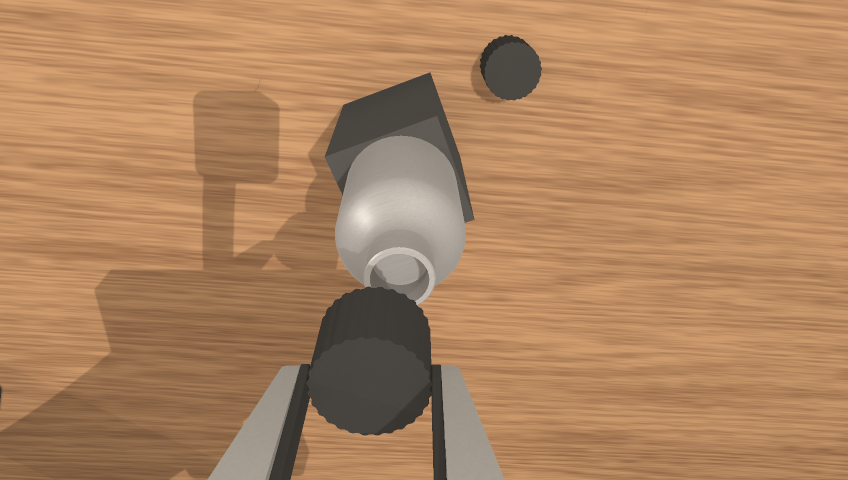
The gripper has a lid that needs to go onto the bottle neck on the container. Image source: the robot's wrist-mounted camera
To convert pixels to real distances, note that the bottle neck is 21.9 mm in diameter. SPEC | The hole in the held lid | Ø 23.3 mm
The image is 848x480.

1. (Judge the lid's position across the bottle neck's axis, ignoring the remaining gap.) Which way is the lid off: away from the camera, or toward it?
toward
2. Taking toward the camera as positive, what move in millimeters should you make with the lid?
-5.5 mm
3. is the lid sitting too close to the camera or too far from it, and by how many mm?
too close to the camera, 5.5 mm
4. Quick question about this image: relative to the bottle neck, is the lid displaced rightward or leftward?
It's displaced leftward.
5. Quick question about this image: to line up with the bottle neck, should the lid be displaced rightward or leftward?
It should be displaced rightward.
